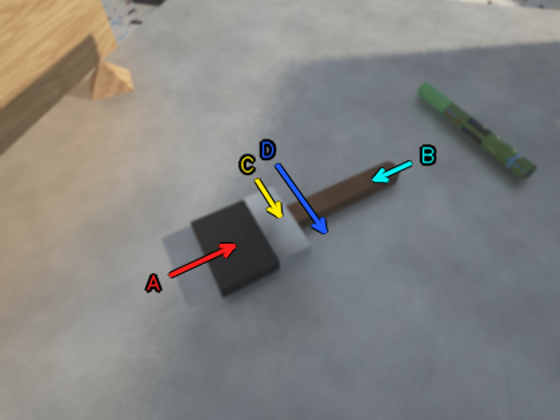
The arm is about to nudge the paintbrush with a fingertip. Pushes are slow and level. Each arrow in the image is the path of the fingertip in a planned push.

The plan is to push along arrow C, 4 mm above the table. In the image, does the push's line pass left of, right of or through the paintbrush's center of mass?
Through it

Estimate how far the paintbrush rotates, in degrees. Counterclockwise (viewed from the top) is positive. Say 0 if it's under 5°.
0
